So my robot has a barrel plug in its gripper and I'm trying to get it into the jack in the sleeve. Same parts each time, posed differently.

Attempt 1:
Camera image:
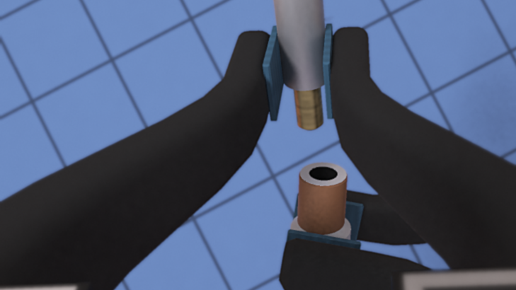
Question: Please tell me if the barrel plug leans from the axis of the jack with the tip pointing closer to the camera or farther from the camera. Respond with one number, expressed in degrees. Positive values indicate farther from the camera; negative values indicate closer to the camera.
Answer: 9
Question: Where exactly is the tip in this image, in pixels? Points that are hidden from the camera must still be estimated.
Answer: (310, 125)
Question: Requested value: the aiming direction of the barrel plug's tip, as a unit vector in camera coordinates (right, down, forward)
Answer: [0.04, 0.85, 0.53]

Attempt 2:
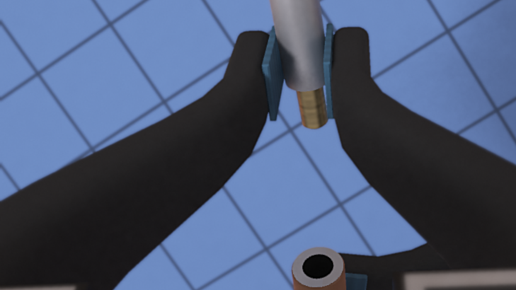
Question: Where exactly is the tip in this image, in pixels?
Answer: (315, 123)
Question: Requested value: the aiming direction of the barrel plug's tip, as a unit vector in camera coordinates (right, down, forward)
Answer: [0.09, 0.82, 0.56]

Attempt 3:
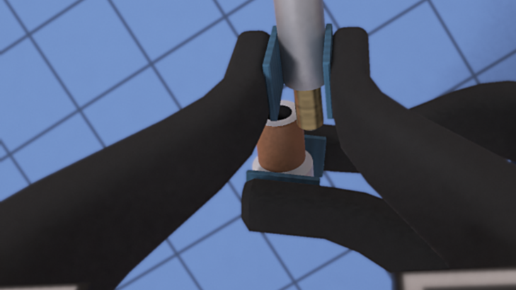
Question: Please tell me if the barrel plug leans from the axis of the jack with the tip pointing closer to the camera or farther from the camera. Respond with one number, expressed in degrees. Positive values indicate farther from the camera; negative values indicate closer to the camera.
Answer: 0
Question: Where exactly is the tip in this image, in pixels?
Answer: (310, 125)
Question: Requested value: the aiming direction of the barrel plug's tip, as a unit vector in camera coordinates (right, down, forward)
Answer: [0.04, 0.85, 0.53]

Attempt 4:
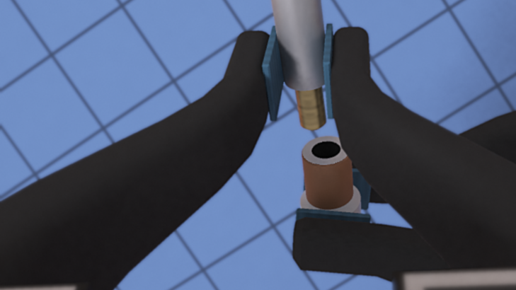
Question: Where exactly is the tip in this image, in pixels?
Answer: (313, 125)
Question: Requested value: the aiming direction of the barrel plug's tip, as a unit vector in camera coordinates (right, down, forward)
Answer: [0.07, 0.85, 0.53]
